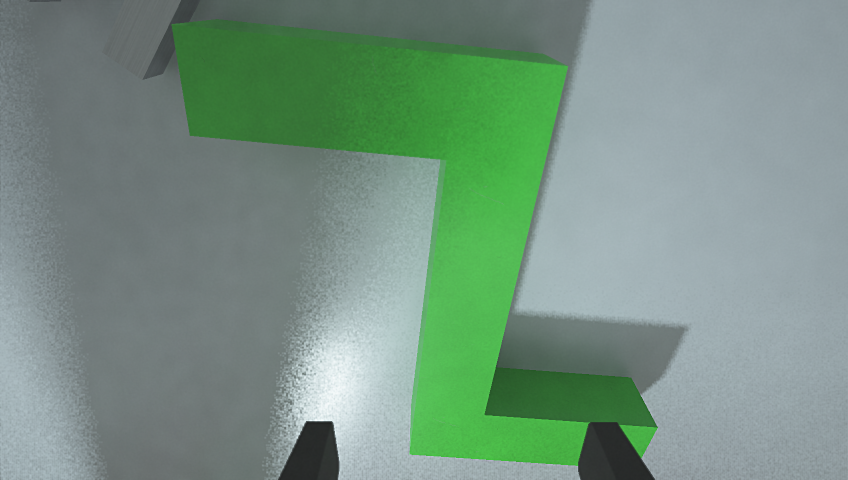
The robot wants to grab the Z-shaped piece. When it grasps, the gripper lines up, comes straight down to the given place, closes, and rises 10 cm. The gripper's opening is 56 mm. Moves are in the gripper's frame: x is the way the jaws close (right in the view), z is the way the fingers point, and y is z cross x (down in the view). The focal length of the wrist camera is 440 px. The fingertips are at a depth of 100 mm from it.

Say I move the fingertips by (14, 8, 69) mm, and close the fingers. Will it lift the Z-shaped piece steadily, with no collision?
Yes
